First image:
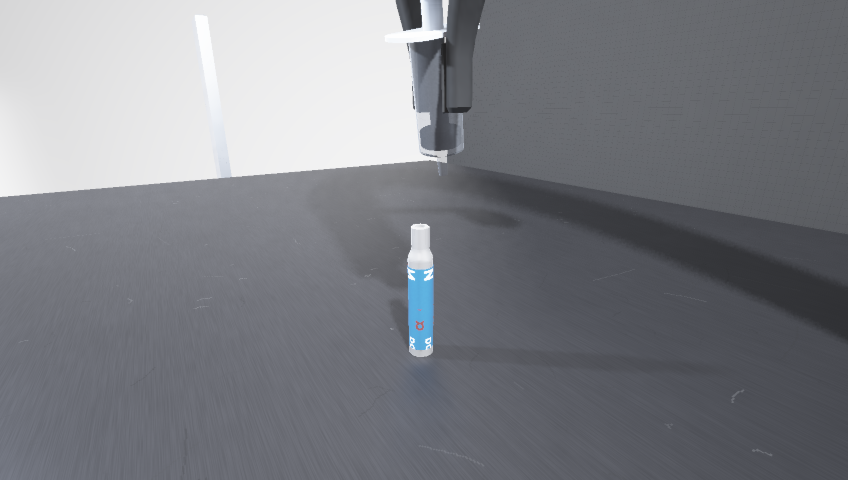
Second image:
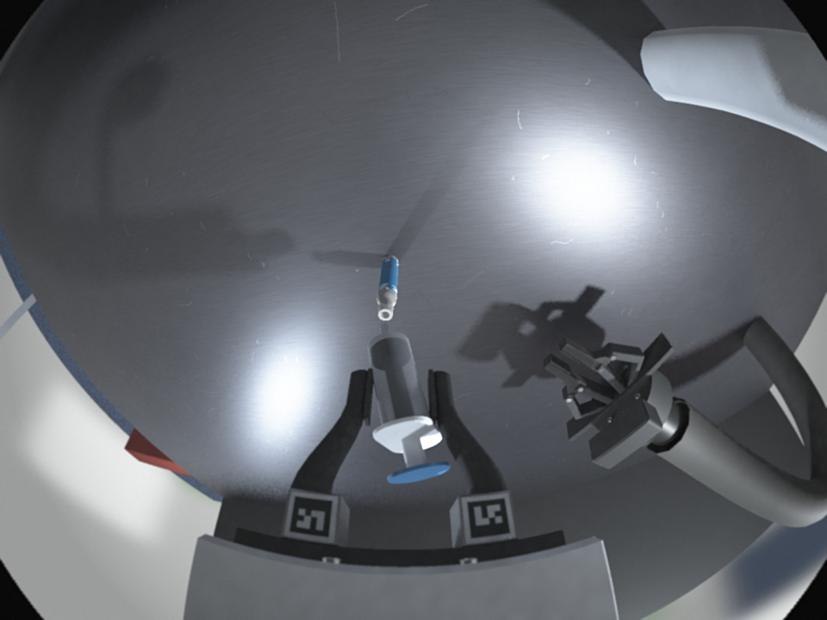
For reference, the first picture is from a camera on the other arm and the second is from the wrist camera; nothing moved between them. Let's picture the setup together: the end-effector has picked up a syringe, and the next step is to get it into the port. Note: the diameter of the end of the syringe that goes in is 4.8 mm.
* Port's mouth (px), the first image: (420, 226)
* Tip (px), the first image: (443, 174)
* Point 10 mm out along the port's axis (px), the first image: (420, 204)
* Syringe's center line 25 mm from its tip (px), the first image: (439, 119)
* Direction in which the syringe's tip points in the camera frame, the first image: [0.09, 0.83, 0.55]
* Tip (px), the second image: (383, 325)
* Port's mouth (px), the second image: (385, 315)
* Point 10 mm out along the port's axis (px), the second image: (384, 326)
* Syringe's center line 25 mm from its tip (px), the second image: (393, 368)
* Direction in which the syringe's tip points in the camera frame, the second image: [-0.23, -0.71, 0.66]
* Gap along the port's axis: 23 mm
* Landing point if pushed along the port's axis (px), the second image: (386, 299)
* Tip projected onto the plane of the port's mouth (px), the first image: (442, 223)

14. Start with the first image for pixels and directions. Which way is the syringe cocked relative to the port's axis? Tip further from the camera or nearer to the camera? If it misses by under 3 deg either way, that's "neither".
Further

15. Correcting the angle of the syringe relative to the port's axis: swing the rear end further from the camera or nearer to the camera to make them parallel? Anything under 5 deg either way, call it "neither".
Further

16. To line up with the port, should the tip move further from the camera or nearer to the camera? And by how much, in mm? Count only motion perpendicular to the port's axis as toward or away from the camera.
4 mm nearer

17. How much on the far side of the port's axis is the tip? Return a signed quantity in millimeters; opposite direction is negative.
4

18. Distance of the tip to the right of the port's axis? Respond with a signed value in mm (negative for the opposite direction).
10

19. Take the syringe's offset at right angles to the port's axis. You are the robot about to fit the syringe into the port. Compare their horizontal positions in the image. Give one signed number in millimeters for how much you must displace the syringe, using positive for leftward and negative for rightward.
+10 mm

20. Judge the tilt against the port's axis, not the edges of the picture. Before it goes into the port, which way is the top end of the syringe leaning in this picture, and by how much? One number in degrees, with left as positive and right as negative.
5°

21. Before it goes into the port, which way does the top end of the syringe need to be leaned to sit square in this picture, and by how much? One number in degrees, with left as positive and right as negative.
-5°

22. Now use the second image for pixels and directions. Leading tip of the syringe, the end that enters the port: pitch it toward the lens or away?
Away

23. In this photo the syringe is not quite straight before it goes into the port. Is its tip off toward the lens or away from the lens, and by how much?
Toward the lens, 9°
